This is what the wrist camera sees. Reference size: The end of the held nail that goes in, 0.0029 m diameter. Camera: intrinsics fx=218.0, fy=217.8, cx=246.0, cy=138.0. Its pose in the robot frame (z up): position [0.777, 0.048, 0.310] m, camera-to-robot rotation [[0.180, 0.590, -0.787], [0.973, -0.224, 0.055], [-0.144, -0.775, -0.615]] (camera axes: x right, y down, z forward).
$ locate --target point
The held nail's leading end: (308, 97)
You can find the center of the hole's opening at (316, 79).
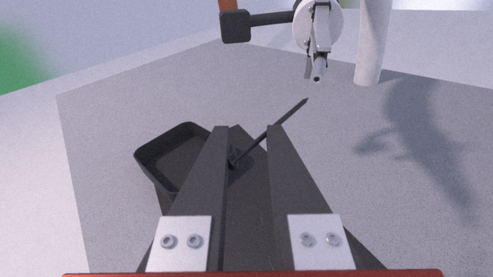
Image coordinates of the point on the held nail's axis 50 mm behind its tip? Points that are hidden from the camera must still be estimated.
(254, 143)
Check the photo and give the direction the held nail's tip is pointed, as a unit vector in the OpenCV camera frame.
[0.67, -0.55, 0.50]
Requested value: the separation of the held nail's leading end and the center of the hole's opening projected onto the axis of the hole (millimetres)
24.3 mm
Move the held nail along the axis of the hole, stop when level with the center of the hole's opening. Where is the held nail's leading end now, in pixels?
(312, 77)
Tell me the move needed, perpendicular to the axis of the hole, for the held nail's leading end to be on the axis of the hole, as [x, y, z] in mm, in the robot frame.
[1.1, 2.2, -1.6]
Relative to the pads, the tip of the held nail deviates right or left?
Right
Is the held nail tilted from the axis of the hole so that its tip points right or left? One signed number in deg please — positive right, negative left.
24
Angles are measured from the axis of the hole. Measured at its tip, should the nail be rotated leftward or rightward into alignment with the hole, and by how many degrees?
Leftward, 24°
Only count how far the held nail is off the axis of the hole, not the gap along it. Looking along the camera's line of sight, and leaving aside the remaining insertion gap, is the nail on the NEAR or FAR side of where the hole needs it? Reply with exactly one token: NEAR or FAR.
NEAR
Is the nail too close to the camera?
Yes.
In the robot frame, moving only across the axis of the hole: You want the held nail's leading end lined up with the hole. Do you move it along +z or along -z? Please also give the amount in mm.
-z, 1.6 mm
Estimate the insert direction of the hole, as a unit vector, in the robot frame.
[-0.86, 0.50, 0.09]
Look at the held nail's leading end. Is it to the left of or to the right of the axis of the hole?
Left
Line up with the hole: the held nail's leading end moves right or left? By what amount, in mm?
Right, 2.7 mm
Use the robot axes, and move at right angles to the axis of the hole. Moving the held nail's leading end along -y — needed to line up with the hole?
No
